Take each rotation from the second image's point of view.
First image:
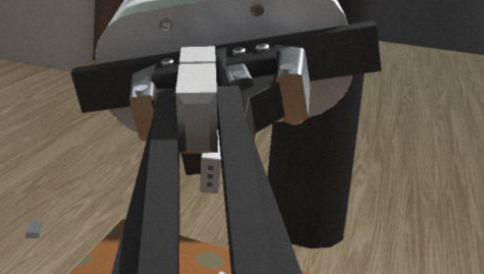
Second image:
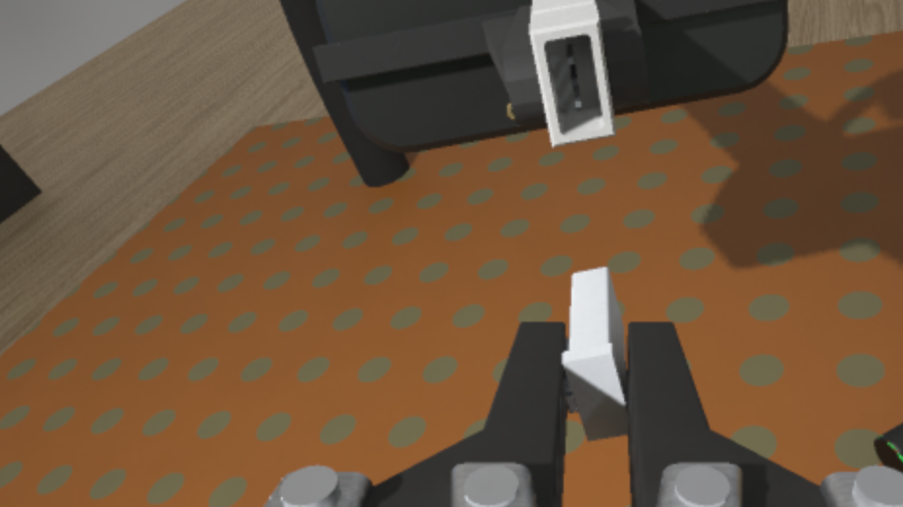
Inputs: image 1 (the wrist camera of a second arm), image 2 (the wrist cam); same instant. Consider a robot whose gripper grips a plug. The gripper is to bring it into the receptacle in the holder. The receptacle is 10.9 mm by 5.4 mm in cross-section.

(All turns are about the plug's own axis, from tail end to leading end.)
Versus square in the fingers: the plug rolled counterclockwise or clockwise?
Counterclockwise
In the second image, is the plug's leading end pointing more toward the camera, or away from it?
Away
